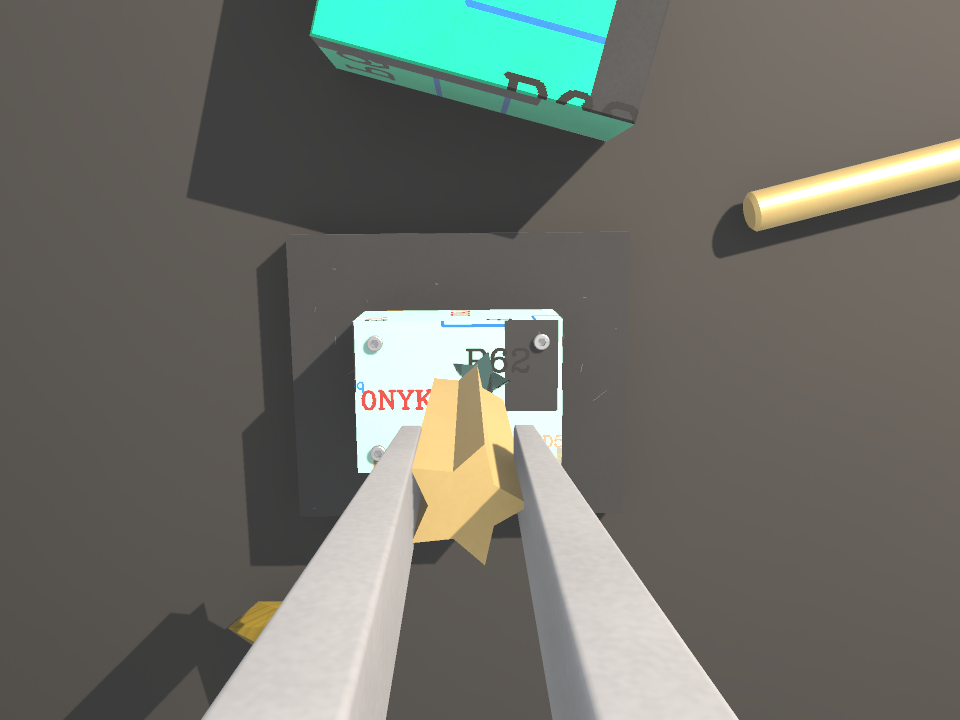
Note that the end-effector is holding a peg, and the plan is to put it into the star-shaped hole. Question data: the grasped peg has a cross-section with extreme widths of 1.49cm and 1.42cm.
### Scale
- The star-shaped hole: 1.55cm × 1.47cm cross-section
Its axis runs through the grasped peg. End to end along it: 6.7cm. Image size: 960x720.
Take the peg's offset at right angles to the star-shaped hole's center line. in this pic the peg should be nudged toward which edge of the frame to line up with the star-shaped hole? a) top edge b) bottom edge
b

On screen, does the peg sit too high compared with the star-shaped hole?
Yes

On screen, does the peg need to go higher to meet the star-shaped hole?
No

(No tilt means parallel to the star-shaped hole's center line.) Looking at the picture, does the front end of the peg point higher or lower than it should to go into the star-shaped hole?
lower

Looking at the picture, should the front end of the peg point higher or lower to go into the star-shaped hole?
higher

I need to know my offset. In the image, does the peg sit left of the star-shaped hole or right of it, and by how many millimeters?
Left of it, 3.3 mm

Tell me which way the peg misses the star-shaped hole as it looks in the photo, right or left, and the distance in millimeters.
Left, 3.3 millimeters

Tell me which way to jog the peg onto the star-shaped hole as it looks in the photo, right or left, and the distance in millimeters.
Right, 3.3 millimeters
